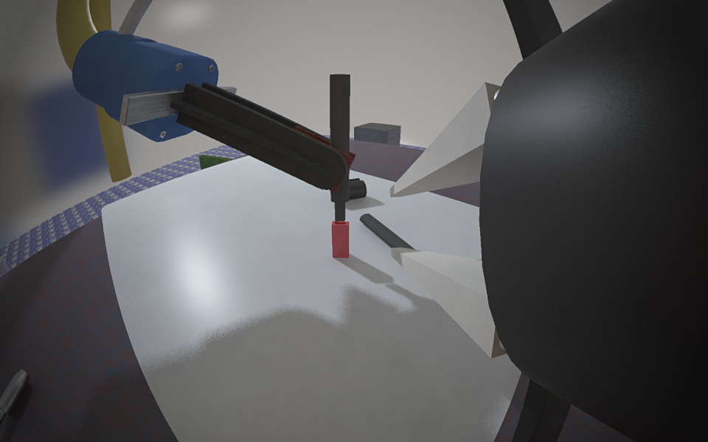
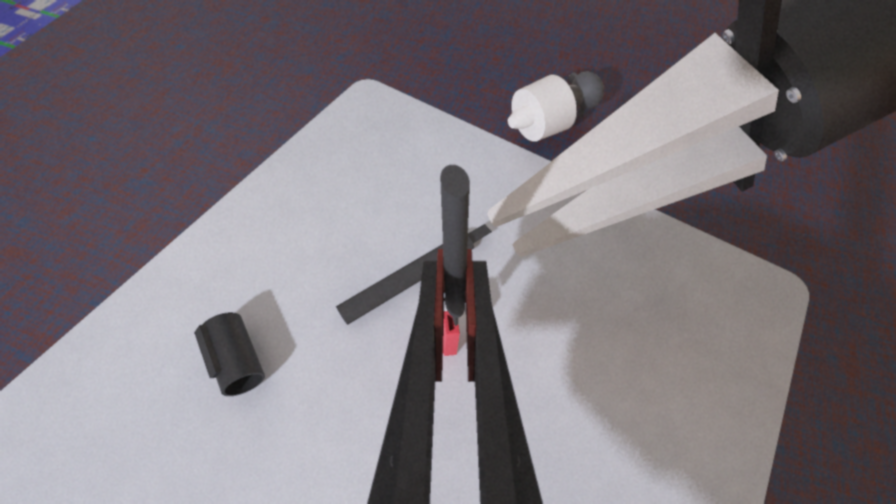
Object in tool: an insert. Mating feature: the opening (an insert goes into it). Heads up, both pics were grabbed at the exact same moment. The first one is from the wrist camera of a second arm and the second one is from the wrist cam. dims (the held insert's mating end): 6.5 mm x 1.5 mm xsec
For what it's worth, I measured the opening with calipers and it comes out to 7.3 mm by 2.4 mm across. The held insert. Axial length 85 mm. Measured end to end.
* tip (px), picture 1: [340, 220]
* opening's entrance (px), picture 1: [340, 223]
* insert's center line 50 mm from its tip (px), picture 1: [339, 138]
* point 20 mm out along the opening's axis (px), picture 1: [340, 193]
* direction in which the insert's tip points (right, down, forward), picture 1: [-0.01, 0.90, 0.43]
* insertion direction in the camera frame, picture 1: [-0.01, 0.88, 0.48]
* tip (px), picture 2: [455, 319]
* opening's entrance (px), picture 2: [451, 322]
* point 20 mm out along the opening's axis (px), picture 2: [453, 299]
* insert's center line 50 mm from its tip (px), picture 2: [455, 253]
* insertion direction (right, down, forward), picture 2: [-0.05, 0.53, 0.85]
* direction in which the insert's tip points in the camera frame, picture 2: [0.00, 0.53, 0.85]
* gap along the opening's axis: 2 mm
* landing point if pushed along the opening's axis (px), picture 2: [454, 321]
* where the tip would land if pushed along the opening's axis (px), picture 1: [340, 224]
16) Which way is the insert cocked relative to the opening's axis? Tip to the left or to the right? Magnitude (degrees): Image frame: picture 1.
0°
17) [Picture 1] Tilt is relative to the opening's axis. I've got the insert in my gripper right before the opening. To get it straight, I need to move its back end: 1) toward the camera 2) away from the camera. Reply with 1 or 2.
1
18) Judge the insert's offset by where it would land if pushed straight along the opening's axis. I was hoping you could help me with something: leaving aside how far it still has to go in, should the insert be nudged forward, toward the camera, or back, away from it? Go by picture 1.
back
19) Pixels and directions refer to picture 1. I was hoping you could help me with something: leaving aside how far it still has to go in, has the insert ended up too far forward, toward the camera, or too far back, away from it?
forward
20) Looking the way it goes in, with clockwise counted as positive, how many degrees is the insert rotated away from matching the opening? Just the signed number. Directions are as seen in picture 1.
-7
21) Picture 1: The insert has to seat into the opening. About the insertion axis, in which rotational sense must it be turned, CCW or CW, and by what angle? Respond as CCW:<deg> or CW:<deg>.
CW:7
